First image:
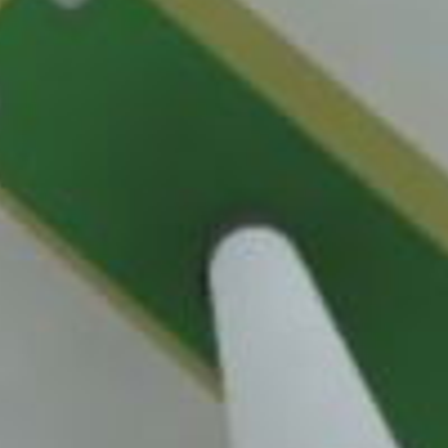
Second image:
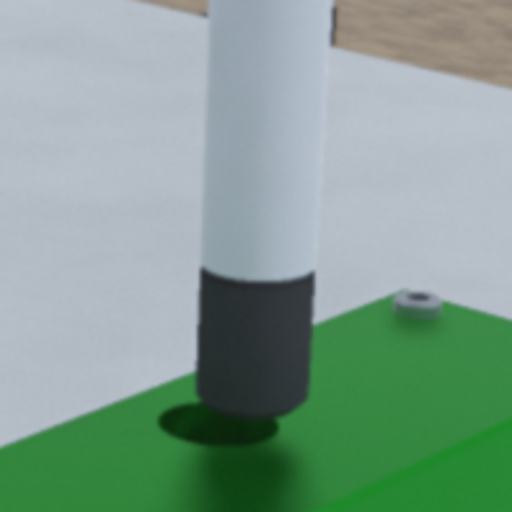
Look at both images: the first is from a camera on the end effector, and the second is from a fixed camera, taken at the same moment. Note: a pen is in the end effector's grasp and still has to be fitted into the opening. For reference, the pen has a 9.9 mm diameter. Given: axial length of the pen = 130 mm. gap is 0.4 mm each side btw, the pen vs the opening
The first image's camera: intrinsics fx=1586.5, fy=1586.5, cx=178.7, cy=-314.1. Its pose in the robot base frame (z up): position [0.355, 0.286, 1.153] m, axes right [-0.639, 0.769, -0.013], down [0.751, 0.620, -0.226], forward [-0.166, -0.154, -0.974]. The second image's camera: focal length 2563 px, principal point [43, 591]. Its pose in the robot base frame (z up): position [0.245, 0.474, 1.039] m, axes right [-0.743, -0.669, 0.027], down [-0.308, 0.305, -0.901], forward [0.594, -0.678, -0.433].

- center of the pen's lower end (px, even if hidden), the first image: [250, 258]
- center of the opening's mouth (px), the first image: [245, 279]
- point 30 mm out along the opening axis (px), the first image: [253, 321]
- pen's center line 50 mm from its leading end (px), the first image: [277, 342]
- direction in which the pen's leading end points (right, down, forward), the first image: [0.00, 0.21, 0.98]
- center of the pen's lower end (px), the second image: [251, 402]
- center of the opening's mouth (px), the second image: [218, 423]
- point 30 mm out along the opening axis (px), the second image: [239, 86]
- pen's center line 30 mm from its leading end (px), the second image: [267, 63]
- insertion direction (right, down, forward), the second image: [-0.03, 0.90, 0.43]
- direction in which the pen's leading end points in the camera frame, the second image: [-0.01, 0.90, 0.45]
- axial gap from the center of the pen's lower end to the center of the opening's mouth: 2.3 mm
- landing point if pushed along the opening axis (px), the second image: [249, 427]
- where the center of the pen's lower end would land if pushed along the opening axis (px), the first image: [250, 255]
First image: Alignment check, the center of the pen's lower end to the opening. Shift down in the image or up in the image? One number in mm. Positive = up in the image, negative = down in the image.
-2.7
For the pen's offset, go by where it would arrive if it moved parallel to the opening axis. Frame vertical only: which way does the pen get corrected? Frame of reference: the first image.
Toward the bottom
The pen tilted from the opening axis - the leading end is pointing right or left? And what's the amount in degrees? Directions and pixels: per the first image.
left, 1°
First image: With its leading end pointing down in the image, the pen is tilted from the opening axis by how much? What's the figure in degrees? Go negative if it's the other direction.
-1
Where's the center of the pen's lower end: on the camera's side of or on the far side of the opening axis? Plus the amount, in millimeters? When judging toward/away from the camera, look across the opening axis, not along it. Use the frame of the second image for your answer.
camera's side, 0.5 mm
